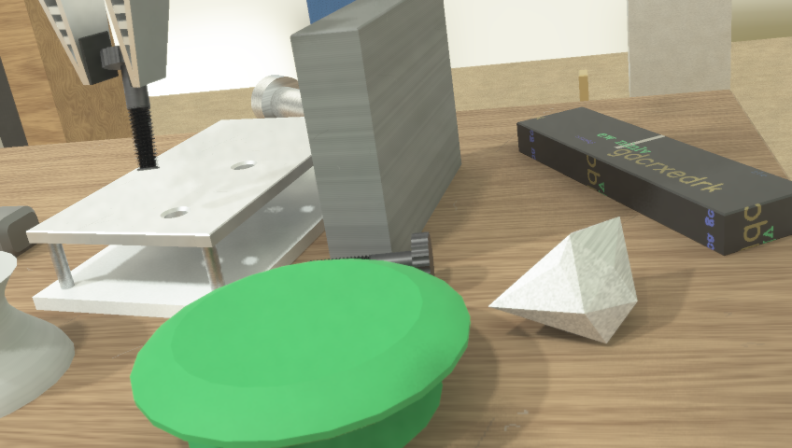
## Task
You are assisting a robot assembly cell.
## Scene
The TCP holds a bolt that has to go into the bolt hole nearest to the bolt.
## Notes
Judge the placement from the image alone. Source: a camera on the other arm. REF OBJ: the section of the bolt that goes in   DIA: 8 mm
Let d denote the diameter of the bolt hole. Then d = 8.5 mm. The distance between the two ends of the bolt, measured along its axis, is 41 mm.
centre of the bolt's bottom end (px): x=148, y=169
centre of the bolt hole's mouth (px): x=175, y=212
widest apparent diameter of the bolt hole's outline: 25 px
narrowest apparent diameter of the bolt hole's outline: 8 px
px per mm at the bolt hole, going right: 2.9
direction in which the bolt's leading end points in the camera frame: [0.13, 0.99, 0.07]
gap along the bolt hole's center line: 17.7 mm
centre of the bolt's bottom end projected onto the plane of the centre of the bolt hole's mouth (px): x=161, y=217
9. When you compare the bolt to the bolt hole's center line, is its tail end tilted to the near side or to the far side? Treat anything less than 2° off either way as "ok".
far side
